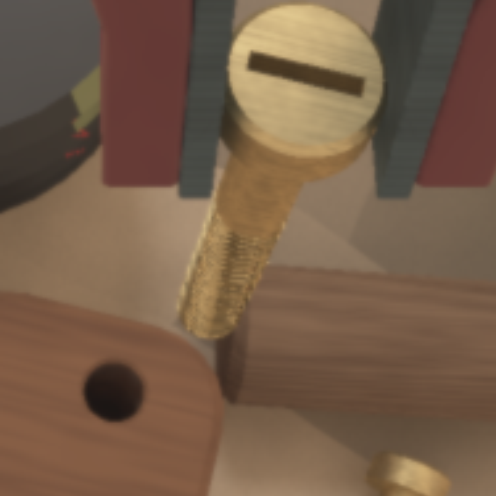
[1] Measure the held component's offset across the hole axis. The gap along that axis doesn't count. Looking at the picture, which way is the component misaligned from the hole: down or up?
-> Down
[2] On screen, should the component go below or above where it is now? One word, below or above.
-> above
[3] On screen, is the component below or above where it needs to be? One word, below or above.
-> below
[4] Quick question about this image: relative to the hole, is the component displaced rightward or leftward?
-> It's displaced rightward.
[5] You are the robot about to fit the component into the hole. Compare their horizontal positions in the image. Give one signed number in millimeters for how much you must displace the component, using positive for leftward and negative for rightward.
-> +3 mm
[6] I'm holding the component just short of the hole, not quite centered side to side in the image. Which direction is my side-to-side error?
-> Rightward.
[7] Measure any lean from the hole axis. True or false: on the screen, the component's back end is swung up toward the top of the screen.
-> True
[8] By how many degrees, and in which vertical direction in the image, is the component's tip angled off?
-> 8.7° down
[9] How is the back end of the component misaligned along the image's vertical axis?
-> Tilted up
